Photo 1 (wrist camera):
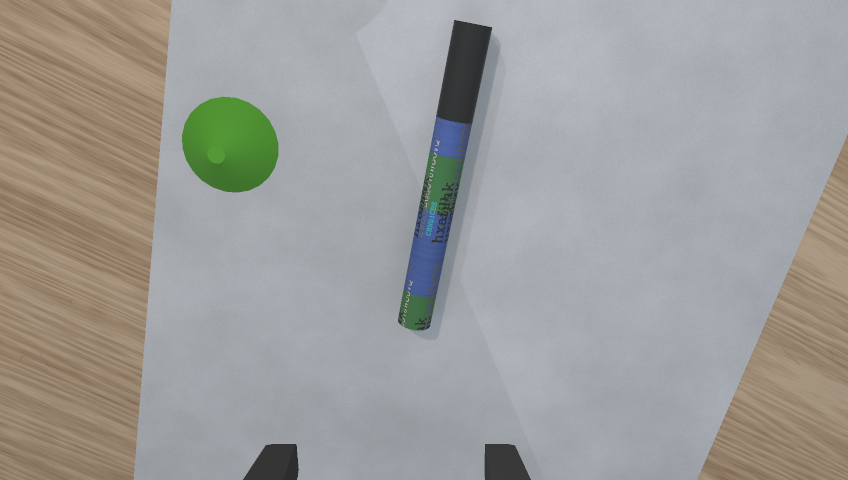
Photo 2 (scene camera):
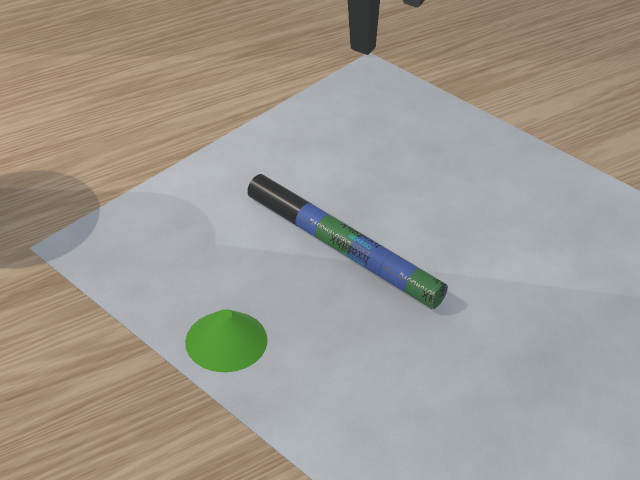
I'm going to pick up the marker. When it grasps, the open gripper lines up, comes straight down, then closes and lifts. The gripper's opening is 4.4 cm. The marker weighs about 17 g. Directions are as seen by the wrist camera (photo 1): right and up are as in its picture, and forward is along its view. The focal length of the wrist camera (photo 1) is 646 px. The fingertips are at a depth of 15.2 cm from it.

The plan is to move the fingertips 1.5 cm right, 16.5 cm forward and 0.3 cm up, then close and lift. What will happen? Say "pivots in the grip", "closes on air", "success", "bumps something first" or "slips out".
closes on air
